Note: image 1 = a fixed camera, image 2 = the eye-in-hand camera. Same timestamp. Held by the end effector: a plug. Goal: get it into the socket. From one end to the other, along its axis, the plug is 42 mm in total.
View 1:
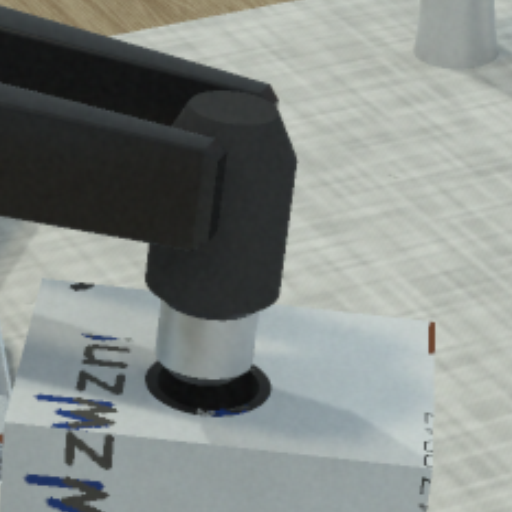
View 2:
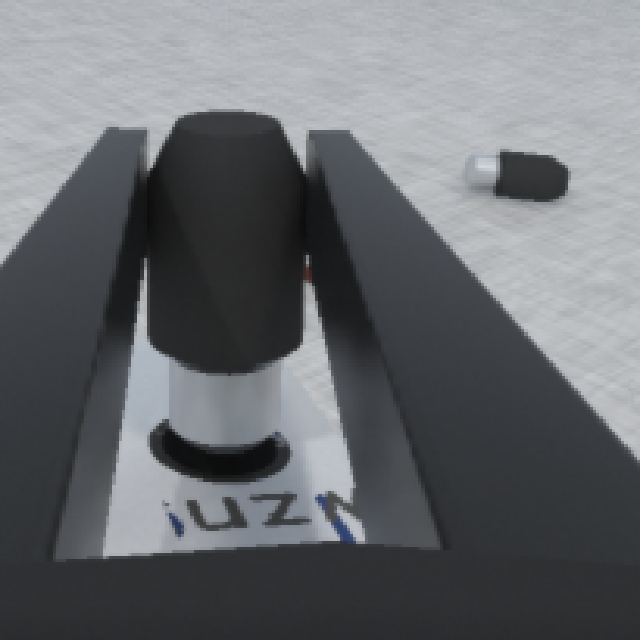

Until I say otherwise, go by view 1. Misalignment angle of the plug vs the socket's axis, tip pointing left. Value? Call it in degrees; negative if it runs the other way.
1.3

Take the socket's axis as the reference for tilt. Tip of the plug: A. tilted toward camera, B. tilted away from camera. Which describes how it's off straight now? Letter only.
A

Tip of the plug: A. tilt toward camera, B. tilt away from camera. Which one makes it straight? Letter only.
B
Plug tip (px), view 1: [202, 369]
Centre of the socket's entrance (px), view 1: [208, 383]
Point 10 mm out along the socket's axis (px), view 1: [213, 325]
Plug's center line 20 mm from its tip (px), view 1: [217, 248]
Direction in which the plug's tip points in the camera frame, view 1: [-0.14, 0.90, 0.41]
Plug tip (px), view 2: [224, 434]
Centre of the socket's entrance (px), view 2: [219, 445]
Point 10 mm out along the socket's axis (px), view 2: [226, 375]
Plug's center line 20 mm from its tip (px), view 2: [225, 290]
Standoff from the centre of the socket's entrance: 2.3 mm
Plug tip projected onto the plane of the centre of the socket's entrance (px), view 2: [222, 449]
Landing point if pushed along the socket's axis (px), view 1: [200, 382]
